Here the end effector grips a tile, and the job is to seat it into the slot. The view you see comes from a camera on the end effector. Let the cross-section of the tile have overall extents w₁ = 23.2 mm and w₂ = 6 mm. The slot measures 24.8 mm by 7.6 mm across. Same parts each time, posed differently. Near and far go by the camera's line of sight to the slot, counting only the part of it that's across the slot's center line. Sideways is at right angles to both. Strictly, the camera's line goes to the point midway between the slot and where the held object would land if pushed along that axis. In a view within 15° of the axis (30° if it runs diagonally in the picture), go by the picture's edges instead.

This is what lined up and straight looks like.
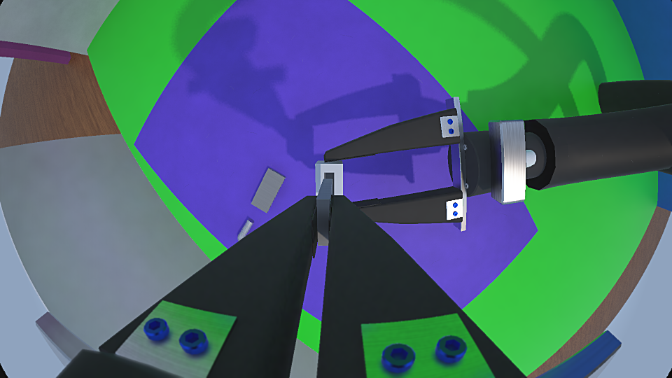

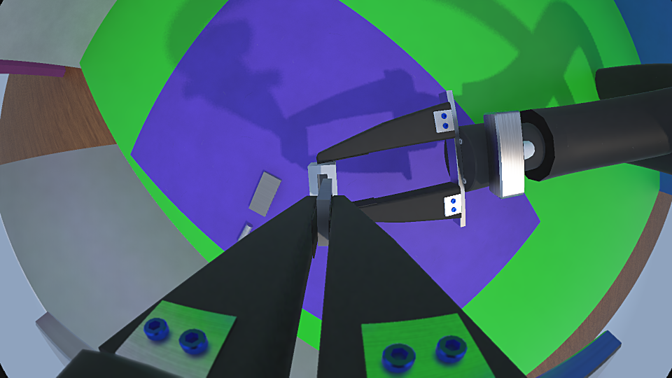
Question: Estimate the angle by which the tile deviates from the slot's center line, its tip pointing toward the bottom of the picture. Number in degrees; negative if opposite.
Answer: 0
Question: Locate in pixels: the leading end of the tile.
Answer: [327, 195]

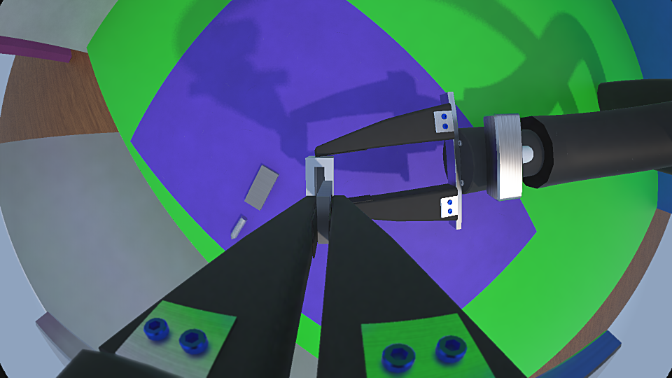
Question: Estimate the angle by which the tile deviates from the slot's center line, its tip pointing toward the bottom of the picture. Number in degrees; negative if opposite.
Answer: 2
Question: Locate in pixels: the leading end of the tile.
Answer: [328, 197]

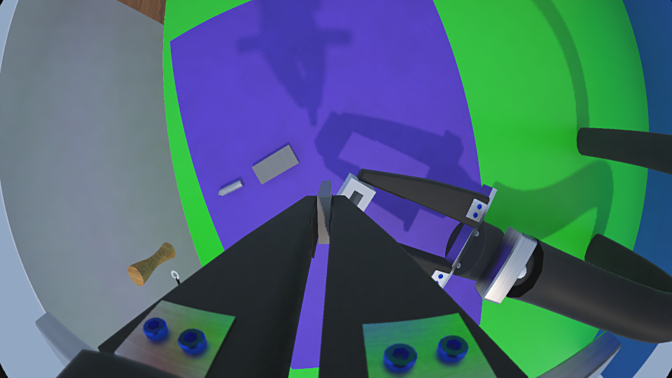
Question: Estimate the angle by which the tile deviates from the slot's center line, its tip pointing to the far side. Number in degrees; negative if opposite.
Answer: 3
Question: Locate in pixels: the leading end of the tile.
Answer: [326, 197]

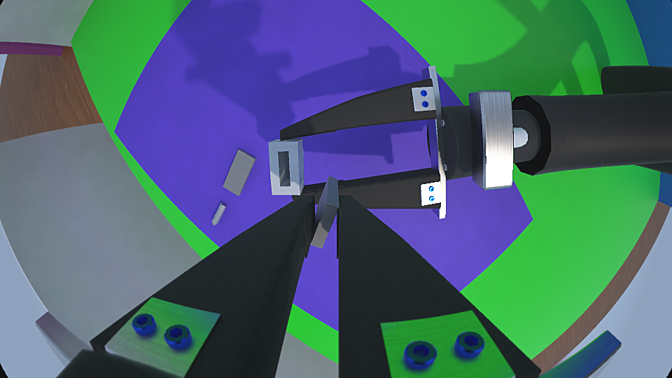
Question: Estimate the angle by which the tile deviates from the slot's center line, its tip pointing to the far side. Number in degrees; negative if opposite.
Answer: 1
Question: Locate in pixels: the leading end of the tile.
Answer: [327, 193]

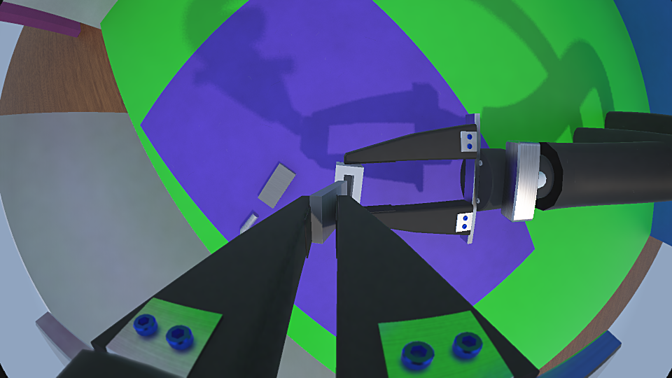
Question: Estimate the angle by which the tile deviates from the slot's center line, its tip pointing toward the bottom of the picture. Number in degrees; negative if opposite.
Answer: 3
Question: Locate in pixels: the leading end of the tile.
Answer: [342, 197]

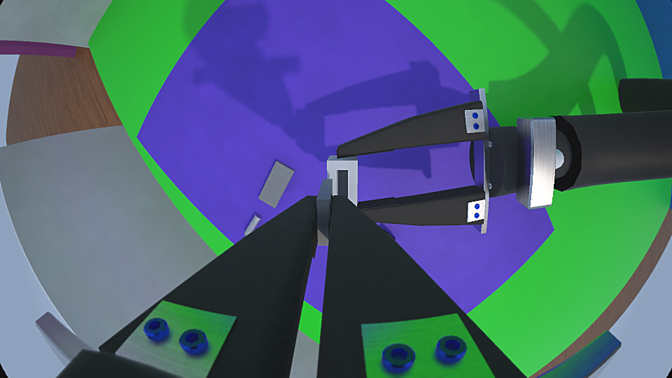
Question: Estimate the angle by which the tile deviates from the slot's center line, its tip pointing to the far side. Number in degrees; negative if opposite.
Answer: 4
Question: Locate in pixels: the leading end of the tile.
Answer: [328, 195]

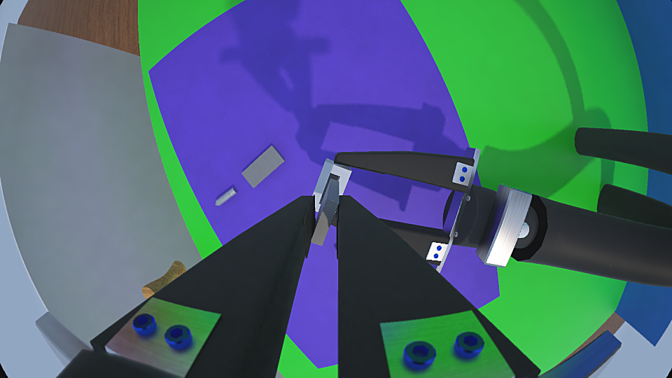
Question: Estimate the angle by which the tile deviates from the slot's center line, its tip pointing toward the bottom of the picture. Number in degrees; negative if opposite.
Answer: 0
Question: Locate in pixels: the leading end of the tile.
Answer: [328, 195]
